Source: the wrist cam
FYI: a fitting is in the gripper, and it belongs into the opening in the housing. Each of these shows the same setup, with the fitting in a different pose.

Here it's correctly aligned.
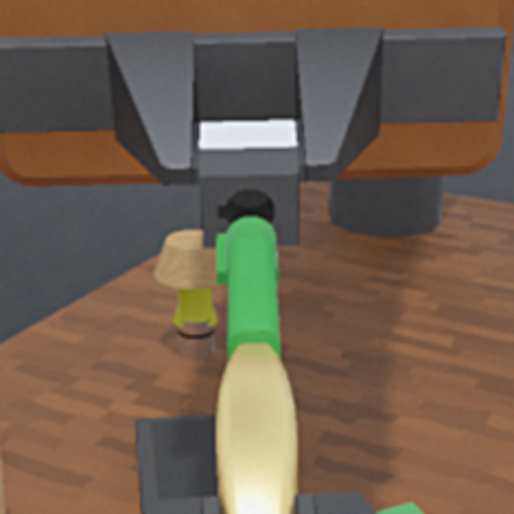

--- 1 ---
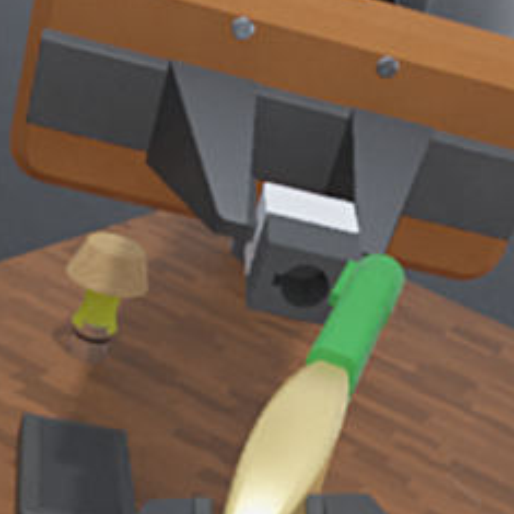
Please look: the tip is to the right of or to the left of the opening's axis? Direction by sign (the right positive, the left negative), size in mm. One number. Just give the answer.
13.6
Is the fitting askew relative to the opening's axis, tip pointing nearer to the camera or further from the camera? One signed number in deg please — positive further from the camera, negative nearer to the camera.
8

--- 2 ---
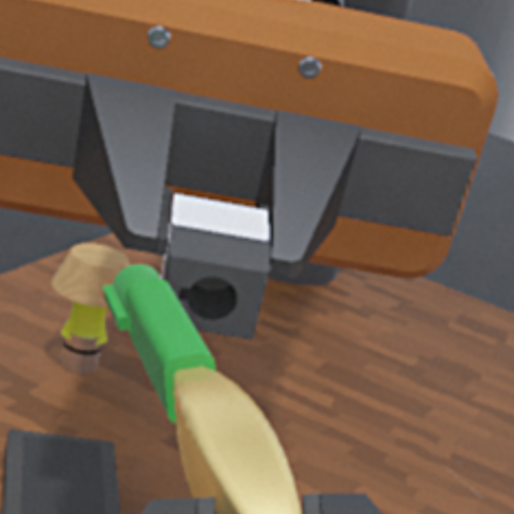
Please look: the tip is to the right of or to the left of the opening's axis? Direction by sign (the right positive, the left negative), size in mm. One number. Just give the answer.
-13.6
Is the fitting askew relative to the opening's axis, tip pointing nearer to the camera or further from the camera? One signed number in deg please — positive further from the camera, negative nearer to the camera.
8

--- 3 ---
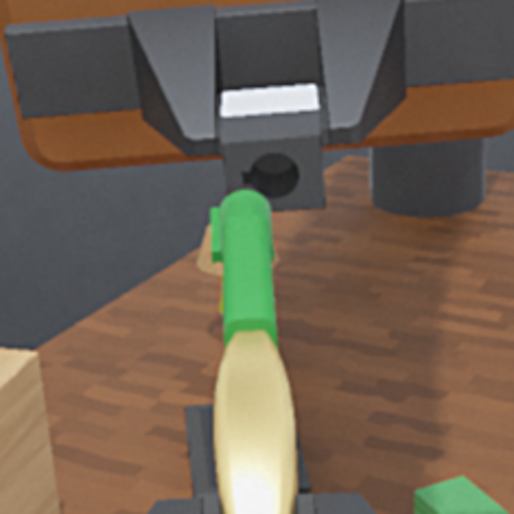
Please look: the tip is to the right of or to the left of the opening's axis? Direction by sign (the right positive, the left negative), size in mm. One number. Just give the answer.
-5.3
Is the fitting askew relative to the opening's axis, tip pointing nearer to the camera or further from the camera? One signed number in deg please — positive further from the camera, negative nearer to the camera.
-4
